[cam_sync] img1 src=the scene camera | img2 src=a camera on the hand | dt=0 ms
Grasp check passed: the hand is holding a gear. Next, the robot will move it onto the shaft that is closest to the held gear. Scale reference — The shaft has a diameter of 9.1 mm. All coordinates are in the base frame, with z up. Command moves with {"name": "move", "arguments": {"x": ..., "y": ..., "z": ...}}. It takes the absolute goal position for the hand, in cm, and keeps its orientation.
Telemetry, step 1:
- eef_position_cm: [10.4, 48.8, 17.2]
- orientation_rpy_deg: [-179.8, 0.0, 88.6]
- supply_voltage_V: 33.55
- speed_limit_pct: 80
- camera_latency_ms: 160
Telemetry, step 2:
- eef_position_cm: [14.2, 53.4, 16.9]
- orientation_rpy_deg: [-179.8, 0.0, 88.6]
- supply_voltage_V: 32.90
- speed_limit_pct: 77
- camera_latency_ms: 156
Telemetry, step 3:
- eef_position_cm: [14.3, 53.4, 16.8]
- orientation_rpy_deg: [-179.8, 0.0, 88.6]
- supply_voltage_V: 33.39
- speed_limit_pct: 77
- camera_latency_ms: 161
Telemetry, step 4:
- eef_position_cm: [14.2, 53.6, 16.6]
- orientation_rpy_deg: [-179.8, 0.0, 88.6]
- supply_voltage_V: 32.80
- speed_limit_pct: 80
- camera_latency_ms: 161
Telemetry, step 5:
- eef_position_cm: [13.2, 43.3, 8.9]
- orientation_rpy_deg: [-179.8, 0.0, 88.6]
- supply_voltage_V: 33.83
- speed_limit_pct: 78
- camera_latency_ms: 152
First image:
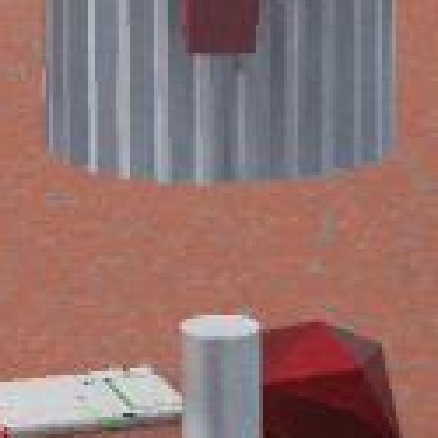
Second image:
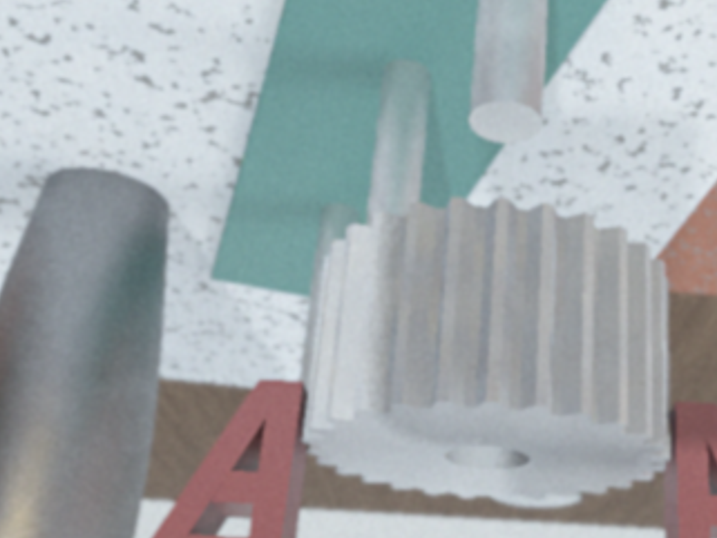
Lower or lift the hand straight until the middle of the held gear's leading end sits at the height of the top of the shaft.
{"name": "move", "arguments": {"x": 13.2, "y": 43.3, "z": 6.7}}
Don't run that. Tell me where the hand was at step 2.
[14.2, 53.4, 16.9]
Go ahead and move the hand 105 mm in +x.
{"name": "move", "arguments": {"x": 23.7, "y": 43.3, "z": 8.9}}
